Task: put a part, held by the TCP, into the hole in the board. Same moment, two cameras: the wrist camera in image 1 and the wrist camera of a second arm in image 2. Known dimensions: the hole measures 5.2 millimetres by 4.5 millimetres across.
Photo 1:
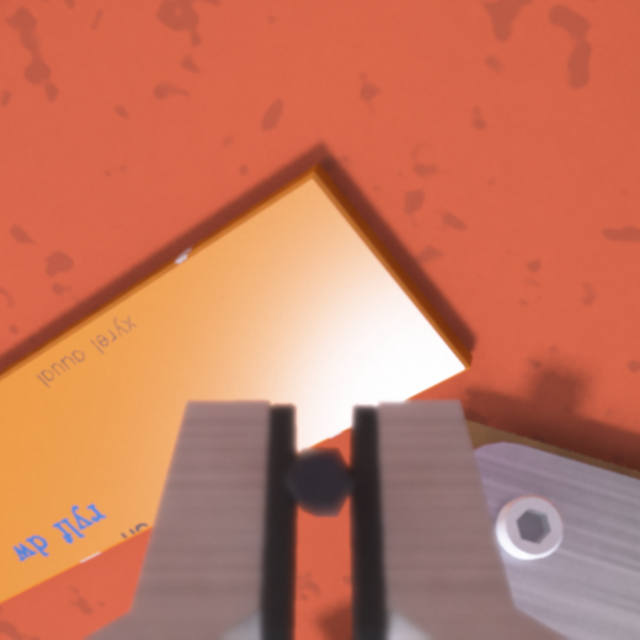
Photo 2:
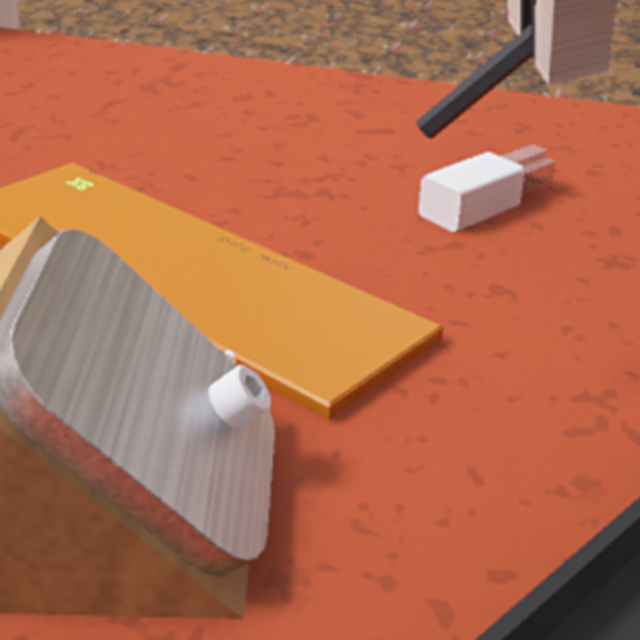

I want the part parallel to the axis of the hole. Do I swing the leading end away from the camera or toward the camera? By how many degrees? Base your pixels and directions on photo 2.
toward, 1 deg
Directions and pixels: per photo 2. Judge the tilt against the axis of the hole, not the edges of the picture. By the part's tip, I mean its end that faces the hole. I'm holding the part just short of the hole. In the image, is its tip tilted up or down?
Down
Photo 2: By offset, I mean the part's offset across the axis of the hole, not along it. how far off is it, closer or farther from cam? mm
farther, 23 mm
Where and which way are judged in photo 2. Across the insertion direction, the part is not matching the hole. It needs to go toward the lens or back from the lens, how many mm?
Toward the lens, 23 mm.
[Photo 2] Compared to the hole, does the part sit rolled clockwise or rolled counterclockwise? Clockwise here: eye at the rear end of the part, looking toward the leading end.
counterclockwise
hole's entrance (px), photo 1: (533, 526)
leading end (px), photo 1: (326, 498)
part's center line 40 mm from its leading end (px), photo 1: (321, 482)
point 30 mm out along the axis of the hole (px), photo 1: (581, 513)
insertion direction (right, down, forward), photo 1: [-0.02, 0.28, 0.96]
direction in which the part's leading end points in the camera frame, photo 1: [-0.02, 0.23, 0.97]
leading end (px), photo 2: (423, 130)
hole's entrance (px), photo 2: (254, 387)
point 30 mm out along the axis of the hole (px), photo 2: (395, 288)
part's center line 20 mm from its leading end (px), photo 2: (515, 54)
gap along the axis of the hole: 44 mm
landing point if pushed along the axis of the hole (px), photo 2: (236, 272)
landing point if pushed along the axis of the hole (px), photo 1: (327, 521)
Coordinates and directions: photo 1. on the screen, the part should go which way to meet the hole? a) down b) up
a
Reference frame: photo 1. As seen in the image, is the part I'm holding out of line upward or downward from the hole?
upward
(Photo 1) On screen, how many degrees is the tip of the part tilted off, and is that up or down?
3°, up
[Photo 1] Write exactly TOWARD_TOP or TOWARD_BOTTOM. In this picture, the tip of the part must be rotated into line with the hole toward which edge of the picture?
TOWARD_BOTTOM
